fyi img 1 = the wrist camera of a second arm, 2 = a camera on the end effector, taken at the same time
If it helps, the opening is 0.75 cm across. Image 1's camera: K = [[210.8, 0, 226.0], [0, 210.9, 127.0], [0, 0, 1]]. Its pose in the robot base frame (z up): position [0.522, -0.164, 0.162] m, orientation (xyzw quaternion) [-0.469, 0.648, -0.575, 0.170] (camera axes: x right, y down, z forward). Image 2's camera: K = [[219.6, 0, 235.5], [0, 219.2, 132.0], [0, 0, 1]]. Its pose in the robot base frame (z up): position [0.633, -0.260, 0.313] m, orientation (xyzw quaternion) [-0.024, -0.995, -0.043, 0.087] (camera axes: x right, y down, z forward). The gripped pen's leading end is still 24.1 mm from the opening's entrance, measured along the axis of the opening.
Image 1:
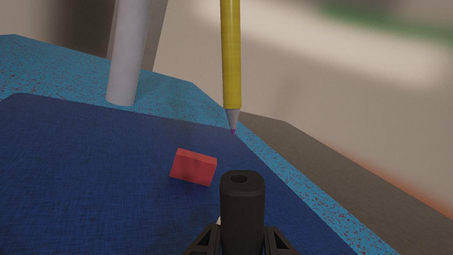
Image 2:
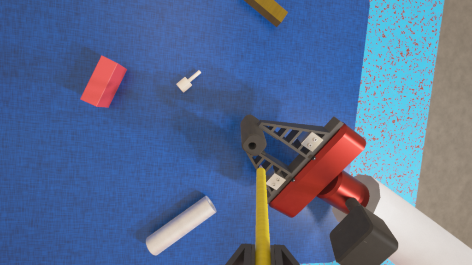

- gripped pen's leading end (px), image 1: x=233, y=135
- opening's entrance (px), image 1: x=238, y=178
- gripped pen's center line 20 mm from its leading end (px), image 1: x=231, y=83
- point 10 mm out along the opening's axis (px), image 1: x=238, y=158
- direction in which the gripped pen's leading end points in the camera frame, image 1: [0.03, 0.98, 0.19]
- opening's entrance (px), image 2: x=252, y=146
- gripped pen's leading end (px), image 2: x=260, y=165
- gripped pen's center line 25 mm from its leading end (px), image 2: x=261, y=180
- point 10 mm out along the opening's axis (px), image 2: x=253, y=150
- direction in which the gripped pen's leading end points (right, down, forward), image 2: [0.09, -0.33, 0.94]
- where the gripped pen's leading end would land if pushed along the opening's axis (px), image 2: x=258, y=152
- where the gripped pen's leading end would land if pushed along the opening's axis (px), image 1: x=233, y=188
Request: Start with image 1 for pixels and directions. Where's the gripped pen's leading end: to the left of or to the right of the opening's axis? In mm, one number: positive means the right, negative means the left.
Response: -2.3
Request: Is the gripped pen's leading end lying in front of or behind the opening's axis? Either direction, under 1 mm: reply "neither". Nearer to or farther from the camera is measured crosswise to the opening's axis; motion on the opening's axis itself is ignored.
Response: in front
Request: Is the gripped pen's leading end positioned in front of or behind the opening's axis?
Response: in front
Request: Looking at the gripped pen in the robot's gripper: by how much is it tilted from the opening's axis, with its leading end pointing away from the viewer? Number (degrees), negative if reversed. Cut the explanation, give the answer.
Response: -6
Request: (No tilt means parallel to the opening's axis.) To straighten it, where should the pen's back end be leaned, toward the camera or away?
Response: It should be leaned toward the camera.
